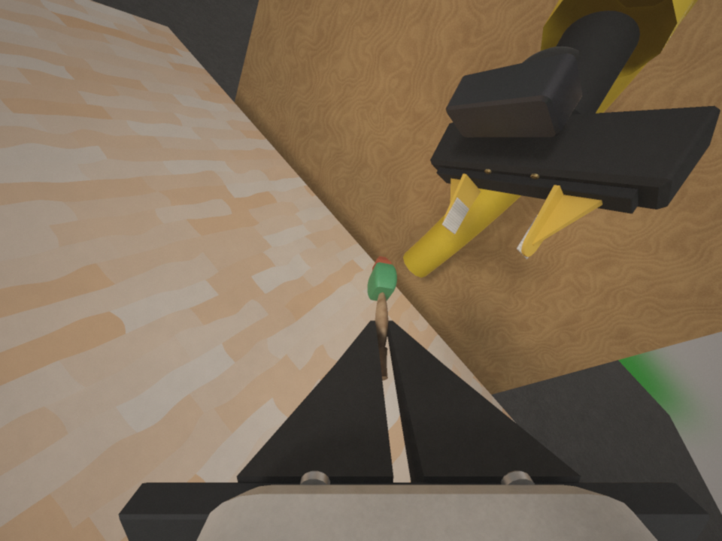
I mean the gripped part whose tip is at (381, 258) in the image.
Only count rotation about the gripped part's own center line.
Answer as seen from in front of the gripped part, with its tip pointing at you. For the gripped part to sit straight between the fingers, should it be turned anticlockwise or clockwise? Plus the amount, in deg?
Clockwise, 14°
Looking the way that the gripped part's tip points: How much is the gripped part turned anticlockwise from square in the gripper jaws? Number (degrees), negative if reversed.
-14
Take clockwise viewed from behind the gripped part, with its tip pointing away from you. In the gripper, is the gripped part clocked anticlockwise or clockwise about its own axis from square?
Clockwise
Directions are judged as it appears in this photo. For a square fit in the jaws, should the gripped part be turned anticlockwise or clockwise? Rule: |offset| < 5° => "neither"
Anticlockwise
